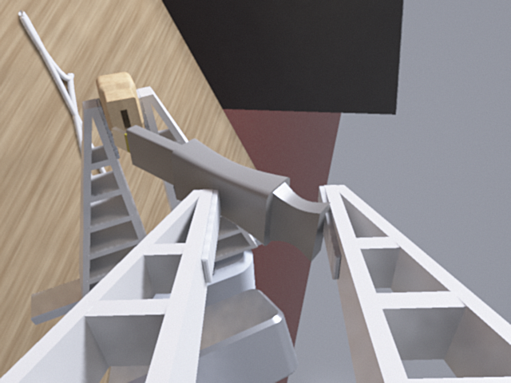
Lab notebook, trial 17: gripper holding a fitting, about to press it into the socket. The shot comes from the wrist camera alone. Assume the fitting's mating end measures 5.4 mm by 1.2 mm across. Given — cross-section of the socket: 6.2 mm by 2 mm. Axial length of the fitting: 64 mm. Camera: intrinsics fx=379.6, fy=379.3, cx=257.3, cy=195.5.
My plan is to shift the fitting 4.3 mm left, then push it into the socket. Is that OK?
Not yet. That move goes the wrong way. Tilt the fitting's tail end 32° left and 8° towards the camera, pivoting on its tip. Turn it 2° counterclockwise, as seen from its tail end. Move the fitting 4.3 mm right. Then guide it straight in.
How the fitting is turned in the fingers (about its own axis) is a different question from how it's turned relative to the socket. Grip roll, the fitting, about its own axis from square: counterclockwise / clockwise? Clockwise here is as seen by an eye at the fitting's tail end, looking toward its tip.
clockwise
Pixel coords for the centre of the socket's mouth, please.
x=126, y=119
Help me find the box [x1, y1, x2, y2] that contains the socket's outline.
[120, 109, 131, 129]
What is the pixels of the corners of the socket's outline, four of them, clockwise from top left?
x=120, y=110, x=126, y=109, x=131, y=128, x=125, y=129
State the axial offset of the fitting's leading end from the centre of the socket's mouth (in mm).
11.1 mm
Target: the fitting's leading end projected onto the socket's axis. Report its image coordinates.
x=130, y=133
